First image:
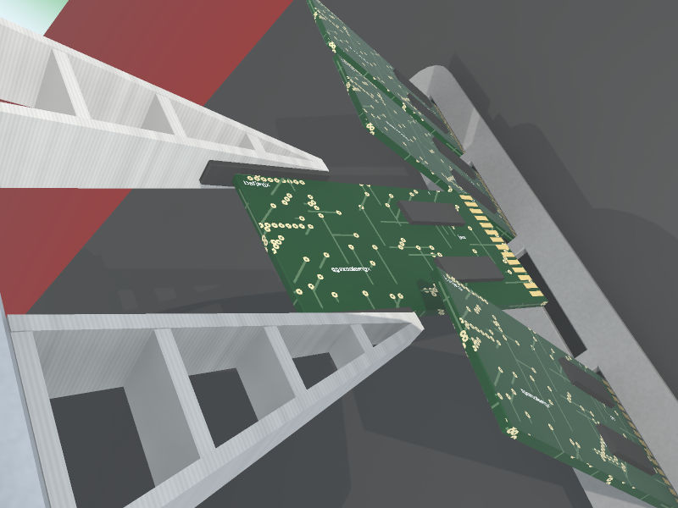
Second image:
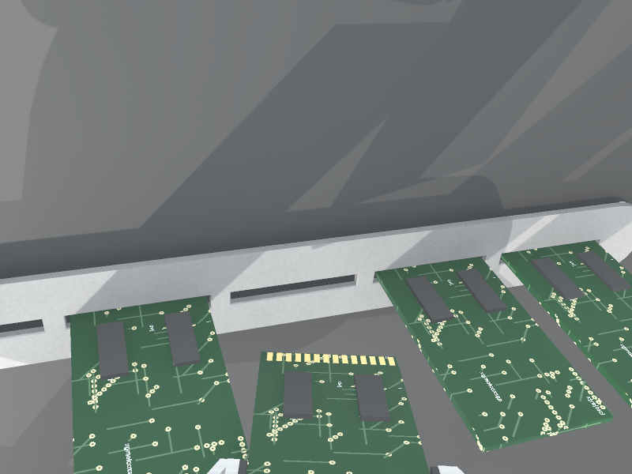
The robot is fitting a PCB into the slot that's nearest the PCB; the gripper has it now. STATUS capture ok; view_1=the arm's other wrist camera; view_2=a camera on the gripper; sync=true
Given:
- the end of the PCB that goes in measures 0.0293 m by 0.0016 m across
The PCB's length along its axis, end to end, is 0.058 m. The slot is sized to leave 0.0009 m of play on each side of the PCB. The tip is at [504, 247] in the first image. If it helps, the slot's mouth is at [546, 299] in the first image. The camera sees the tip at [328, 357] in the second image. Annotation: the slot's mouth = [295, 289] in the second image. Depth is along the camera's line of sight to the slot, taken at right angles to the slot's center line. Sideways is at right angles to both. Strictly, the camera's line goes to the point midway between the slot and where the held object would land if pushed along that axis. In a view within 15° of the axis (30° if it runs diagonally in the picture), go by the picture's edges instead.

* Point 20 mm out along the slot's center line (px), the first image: [496, 262]
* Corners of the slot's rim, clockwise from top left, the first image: [512, 257], [524, 248], [586, 349], [572, 358]
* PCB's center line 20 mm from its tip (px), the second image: [333, 408]
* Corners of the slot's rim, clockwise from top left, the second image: [230, 292], [358, 274], [356, 285], [230, 304]
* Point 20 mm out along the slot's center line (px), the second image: [322, 348]
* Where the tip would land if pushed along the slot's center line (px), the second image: [302, 298]
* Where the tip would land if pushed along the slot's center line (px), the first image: [554, 285]
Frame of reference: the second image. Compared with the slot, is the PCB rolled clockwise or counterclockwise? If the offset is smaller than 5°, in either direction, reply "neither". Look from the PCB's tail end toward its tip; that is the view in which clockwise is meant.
neither
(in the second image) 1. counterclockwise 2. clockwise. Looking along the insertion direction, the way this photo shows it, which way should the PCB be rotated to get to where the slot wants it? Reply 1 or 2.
1
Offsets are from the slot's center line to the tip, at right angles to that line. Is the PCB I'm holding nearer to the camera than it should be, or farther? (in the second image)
It's farther than it should be.
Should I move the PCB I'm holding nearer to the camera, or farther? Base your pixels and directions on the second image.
I should move it nearer.
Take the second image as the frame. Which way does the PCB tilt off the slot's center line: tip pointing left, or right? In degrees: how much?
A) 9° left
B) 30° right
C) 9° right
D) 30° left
C
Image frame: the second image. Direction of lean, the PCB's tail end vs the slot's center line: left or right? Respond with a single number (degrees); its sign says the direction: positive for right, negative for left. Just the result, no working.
-9
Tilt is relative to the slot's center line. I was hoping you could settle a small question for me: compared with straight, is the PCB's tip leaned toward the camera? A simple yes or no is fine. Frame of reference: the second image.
No
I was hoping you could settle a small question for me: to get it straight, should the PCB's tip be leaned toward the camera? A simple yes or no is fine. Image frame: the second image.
Yes
